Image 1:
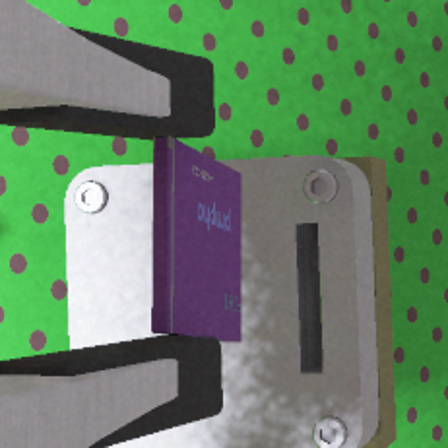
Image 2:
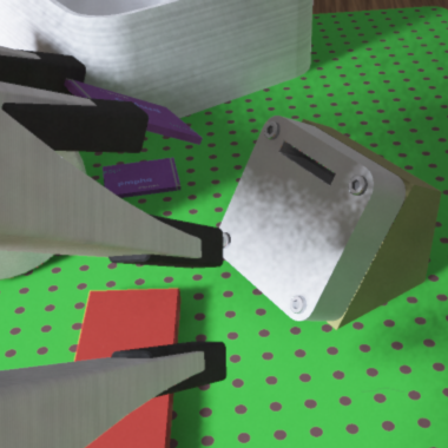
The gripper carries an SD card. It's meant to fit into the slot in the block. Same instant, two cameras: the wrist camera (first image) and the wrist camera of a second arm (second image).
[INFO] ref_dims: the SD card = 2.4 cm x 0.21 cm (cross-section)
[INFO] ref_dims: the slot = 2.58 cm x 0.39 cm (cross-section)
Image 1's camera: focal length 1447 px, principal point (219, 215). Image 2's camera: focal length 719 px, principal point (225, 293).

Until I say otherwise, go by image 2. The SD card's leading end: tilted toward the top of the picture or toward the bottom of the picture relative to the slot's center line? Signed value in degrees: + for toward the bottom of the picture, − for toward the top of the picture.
1.1
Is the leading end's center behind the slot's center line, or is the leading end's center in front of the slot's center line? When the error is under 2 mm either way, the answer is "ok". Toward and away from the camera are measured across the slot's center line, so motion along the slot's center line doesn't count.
behind
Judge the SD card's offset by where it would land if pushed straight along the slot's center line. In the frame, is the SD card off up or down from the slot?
up
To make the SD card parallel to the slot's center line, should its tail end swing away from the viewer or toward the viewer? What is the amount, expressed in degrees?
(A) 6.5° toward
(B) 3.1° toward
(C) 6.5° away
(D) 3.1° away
A
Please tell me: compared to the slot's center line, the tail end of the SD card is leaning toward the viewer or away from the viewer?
away
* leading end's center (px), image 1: (234, 257)
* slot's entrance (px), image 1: (309, 298)
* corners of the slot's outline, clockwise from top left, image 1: (295, 223), (317, 222), (323, 373), (300, 373)
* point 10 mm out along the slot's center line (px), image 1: (295, 301)
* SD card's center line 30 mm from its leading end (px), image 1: (165, 235)
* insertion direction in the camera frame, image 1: [0.28, 0.01, 0.96]
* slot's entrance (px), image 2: (306, 162)
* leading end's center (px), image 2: (182, 125)
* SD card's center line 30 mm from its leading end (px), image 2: (86, 98)
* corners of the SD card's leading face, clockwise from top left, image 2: (166, 107), (203, 138), (200, 145), (164, 114)
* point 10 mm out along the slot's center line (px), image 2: (284, 157)
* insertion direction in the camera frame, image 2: [0.73, 0.04, 0.68]
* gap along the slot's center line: 45.3 mm
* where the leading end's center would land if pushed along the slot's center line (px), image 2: (290, 152)
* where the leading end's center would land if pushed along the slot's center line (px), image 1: (306, 251)
